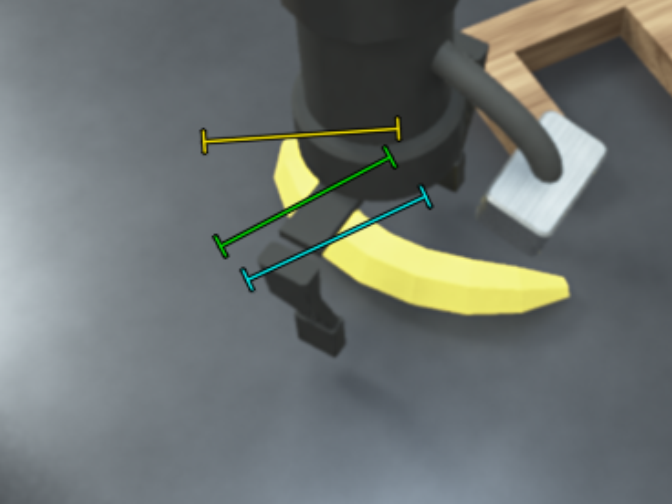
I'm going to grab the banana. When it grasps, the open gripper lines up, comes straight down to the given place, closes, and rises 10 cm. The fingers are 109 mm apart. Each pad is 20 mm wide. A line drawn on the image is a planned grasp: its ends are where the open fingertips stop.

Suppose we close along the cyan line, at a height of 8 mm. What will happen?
It's held firmly, and lifts cleanly.
